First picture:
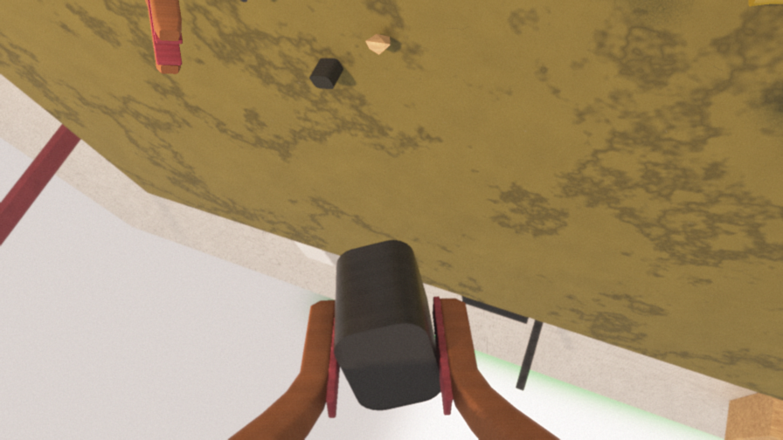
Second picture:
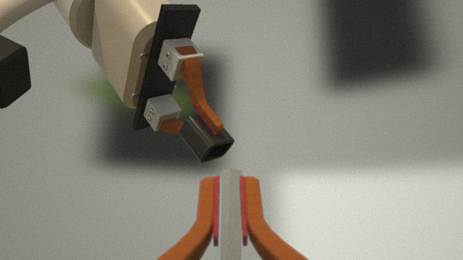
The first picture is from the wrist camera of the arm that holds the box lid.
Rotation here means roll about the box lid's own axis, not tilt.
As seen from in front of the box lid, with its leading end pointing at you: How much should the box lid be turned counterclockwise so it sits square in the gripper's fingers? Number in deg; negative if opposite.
13.8
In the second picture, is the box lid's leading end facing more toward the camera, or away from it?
Toward
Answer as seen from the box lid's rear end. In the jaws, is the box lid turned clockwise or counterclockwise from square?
Counterclockwise
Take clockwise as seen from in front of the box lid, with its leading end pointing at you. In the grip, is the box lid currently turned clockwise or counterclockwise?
Clockwise
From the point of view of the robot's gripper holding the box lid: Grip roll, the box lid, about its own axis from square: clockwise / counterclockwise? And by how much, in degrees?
Counterclockwise, 13.8 degrees
